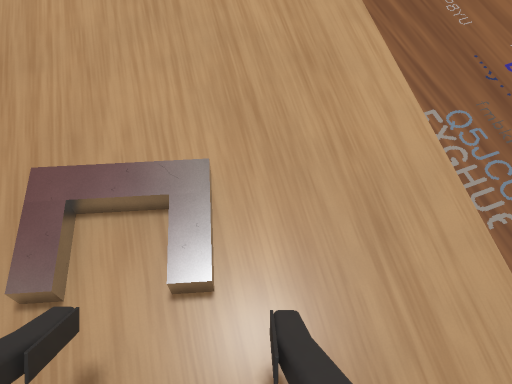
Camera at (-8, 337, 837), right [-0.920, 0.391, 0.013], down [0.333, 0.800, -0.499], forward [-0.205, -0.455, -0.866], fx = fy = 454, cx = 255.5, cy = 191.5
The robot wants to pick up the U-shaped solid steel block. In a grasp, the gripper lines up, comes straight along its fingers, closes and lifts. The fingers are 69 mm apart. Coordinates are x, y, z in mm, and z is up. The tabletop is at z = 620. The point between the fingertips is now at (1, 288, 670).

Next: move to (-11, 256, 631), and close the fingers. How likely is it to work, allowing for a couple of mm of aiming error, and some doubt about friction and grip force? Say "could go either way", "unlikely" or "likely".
could go either way

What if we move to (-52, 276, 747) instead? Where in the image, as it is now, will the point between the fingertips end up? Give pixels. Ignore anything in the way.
(318, 121)

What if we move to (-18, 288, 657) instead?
(224, 310)

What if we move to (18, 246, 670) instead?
(101, 239)

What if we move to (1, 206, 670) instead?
(118, 150)

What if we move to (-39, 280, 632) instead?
(263, 293)
